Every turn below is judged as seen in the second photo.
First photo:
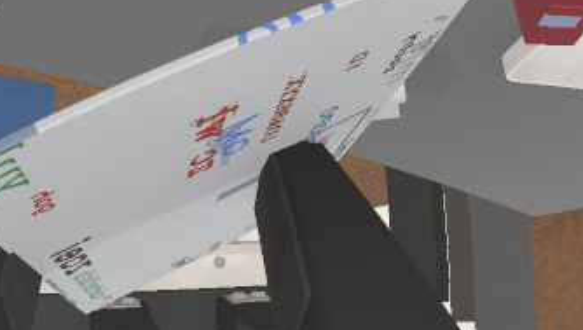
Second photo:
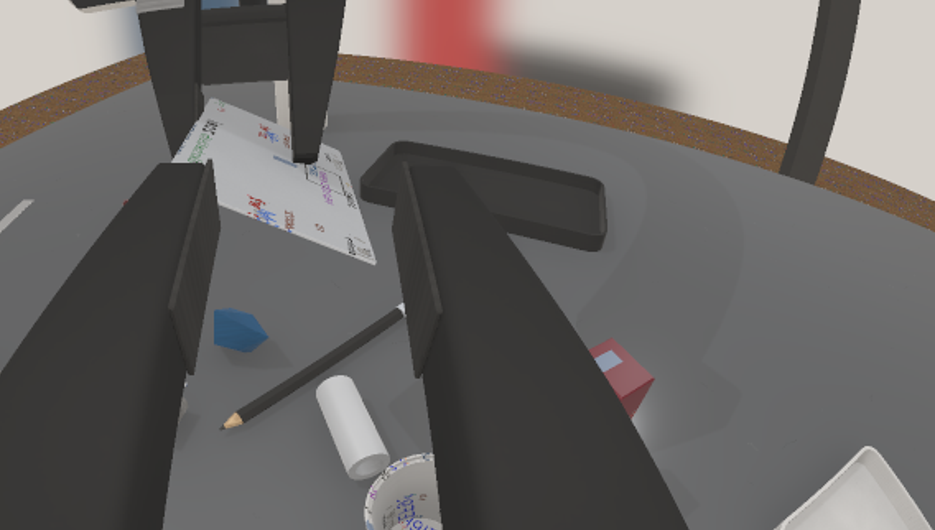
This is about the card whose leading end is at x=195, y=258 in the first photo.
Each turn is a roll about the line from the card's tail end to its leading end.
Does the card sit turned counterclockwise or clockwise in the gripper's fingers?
clockwise
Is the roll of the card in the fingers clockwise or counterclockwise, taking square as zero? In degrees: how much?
28 deg clockwise
